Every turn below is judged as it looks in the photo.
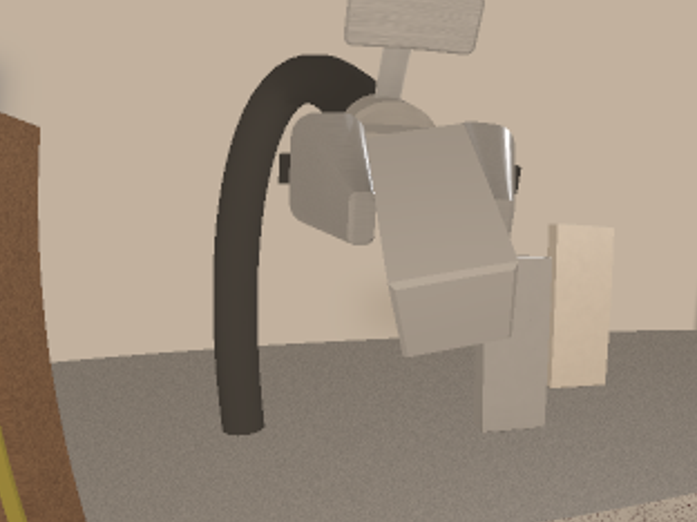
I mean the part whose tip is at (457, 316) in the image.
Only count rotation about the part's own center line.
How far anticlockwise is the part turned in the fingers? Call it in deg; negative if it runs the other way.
+13
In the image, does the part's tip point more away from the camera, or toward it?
Toward
